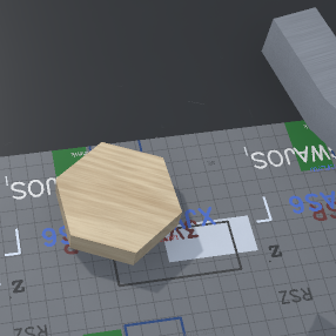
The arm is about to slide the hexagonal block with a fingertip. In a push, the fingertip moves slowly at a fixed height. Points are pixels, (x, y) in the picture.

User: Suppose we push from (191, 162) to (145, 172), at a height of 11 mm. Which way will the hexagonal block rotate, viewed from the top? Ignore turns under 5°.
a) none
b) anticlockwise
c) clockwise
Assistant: b
